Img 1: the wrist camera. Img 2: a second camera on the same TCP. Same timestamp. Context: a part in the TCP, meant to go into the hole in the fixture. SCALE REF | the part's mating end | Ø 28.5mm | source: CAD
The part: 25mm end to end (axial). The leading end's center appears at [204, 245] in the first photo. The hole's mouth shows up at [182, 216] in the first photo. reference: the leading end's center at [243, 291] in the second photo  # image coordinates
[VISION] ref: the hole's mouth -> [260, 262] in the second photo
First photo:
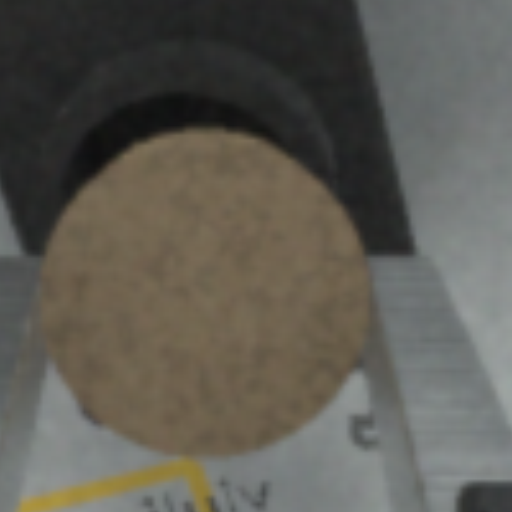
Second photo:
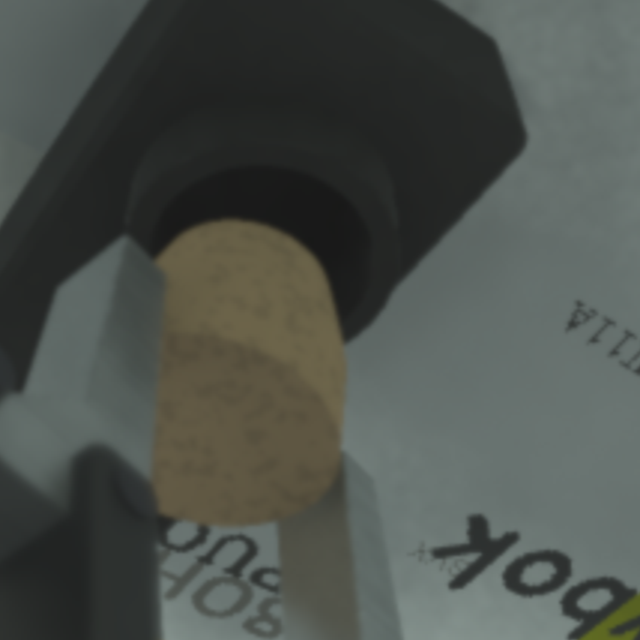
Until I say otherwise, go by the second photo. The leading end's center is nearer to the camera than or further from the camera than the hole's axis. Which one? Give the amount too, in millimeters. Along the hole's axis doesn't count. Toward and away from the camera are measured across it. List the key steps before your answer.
The second photo: leading end at [243, 291], hole at [260, 262]
The first photo: leading end at [204, 245], hole at [182, 216]
Let g be the gap along the axis, d the offset away from the second photo's camera, and s the offset to the right in the second photo
s ≈ -2.1 mm
In the second photo it looks 3.6 mm out along the axis: 0.58 g + 0.81 d + 0.01 s = 3.6
In the first photo it looks 2.6 mm out along the axis: 0.34 g - 0.46 d + 0.82 s = 2.6
Solving: g = 9.5 mm, d = -2.4 mm
Answer: nearer, 2.4 mm

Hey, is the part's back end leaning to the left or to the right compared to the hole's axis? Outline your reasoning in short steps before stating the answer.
Leading end at [243, 291]
20 mm back along its center line: [211, 407]
If it were straight, that would be at [238, 402]
The difference has a component of 27.1 px to the left
At about 9.07 px/mm, that's 27.1 / 9.07 = 3.0 mm
Its back end leans asin(3.0 / 20) = 9° that way, so its leading end points to the right
Answer: left

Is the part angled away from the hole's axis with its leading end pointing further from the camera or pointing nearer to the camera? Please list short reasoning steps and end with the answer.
If it were straight, the part would be seen about 37° from end-on
It's seen about 41° from end-on
Its back end leans 41 - 37 = 4° further from the camera, so its leading end points nearer to the camera
Answer: nearer
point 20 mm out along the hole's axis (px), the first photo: [168, 282]
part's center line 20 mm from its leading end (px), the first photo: [204, 291]
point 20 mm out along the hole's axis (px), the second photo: [258, 362]
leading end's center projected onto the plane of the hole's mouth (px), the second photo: [245, 247]
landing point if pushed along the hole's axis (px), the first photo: [209, 216]

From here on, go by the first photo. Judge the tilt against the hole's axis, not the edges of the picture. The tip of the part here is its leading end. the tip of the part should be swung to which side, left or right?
right

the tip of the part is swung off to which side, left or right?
left
